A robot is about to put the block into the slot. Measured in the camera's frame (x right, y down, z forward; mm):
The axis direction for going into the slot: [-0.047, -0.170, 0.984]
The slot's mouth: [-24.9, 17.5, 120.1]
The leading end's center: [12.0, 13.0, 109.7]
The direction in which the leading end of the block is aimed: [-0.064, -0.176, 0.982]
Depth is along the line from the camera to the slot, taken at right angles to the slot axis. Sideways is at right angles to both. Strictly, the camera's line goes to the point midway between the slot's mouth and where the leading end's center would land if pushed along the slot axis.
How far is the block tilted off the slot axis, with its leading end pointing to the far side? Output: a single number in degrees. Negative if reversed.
0
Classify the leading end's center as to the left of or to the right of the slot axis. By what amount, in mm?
right, 36 mm
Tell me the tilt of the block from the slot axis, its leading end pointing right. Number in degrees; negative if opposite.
-1
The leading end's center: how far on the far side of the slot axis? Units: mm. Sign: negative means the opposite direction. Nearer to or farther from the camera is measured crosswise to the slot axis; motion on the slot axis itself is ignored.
-8
